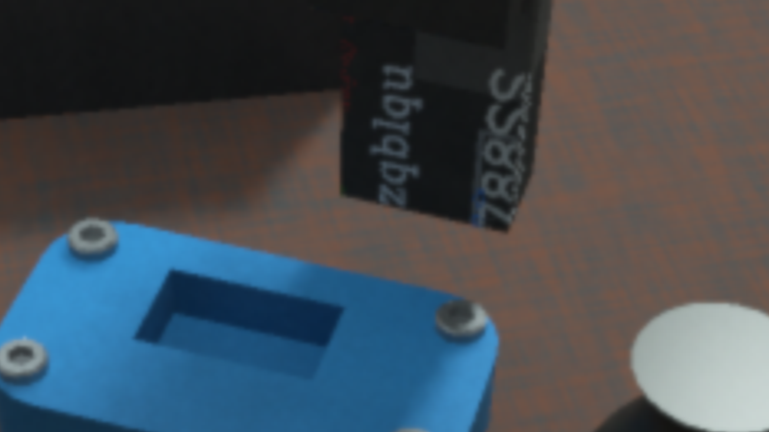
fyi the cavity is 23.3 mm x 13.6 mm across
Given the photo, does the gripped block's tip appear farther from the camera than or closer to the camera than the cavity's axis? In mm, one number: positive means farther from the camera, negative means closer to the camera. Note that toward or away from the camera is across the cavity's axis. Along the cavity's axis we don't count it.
19.8

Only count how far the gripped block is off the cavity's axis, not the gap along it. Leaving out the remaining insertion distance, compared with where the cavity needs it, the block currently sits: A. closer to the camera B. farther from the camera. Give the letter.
B

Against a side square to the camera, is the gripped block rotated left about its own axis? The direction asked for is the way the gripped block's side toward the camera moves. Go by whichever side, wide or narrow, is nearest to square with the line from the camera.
yes

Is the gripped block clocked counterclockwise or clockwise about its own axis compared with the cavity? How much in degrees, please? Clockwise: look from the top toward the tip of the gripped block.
clockwise, 1°

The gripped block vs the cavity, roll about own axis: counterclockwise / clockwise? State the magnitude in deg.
clockwise, 1°
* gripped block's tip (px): [436, 184]
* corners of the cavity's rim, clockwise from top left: [170, 268], [345, 307], [312, 380], [132, 339]
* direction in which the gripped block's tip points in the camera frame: [-0.03, 0.63, 0.77]
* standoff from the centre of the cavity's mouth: 6.3 mm
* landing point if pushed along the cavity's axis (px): [434, 222]
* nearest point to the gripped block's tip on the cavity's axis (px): [238, 285]
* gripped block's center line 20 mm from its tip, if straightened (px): [445, 54]
